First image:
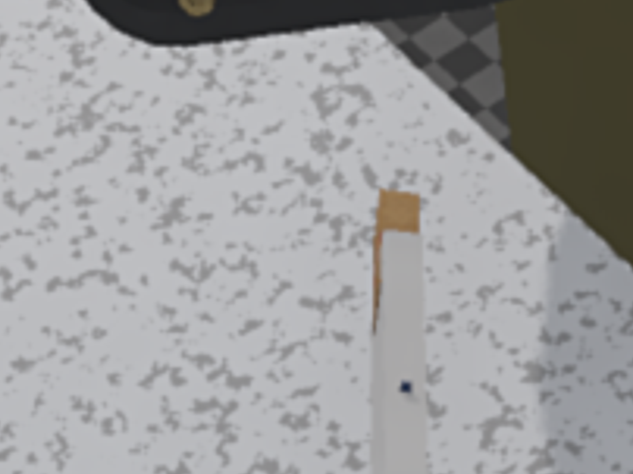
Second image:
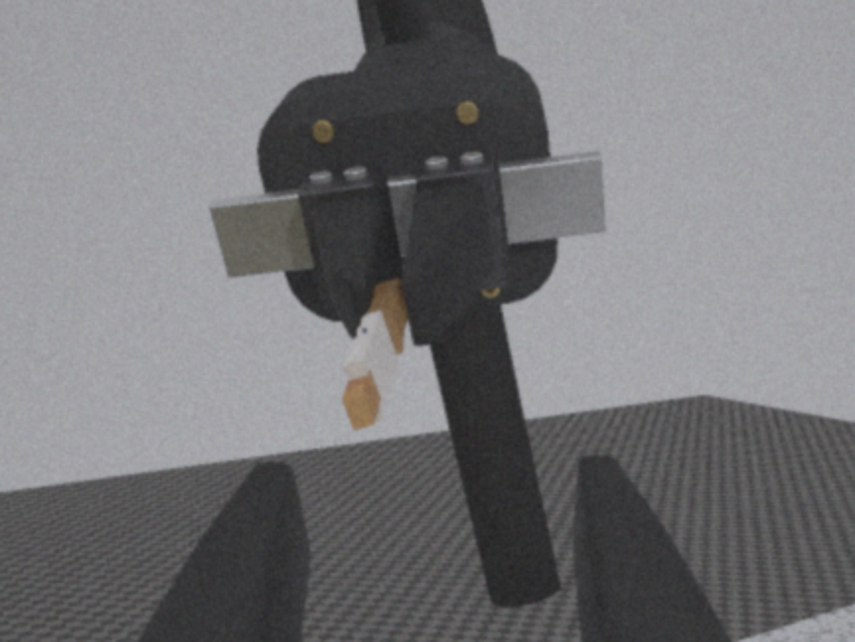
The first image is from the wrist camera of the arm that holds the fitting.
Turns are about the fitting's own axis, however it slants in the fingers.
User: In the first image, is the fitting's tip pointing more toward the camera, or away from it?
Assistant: Away
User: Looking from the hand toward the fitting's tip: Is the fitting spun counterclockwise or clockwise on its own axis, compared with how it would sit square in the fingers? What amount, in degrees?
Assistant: Clockwise, 10 degrees
